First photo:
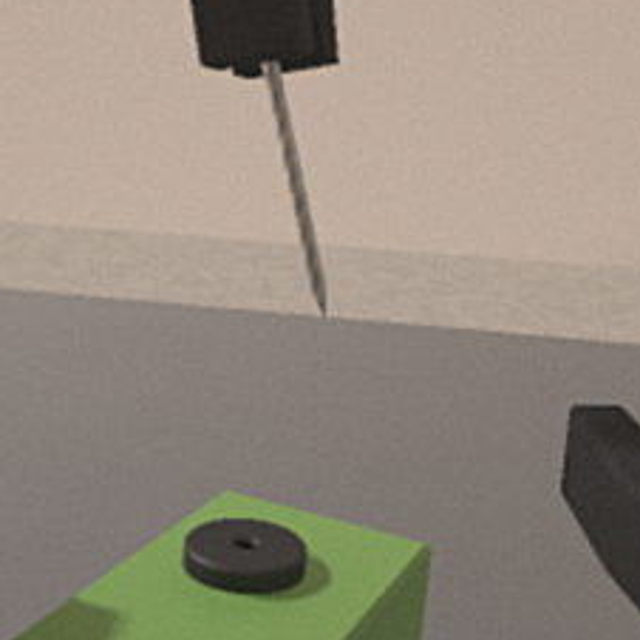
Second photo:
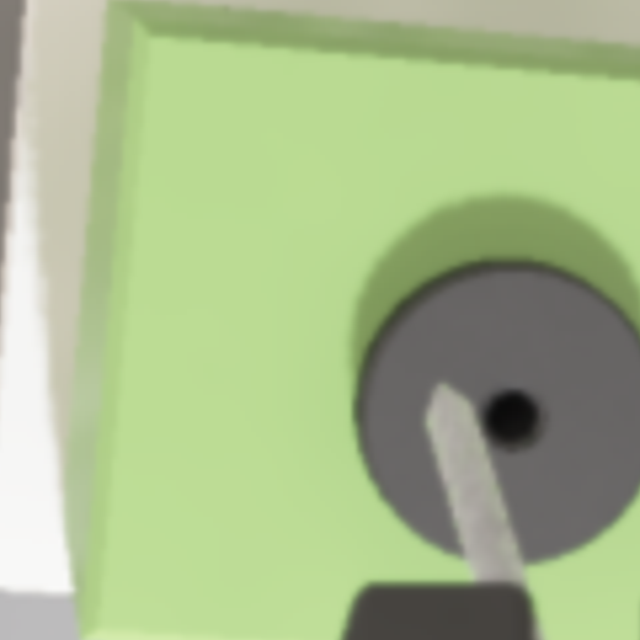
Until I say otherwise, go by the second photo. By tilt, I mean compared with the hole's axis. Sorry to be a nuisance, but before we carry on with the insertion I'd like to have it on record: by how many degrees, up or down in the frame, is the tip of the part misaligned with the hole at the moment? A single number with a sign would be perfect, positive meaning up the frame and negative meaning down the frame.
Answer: +17.7°
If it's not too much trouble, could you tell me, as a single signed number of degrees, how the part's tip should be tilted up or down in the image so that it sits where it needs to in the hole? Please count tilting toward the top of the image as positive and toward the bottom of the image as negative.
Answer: -17.7°
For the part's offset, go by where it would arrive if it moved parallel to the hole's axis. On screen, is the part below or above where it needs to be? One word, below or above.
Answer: above
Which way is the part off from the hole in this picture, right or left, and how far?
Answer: Left, 7.5 mm
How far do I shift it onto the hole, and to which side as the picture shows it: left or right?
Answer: 7.5 mm to the right
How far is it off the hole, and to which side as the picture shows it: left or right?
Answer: 7.5 mm to the left
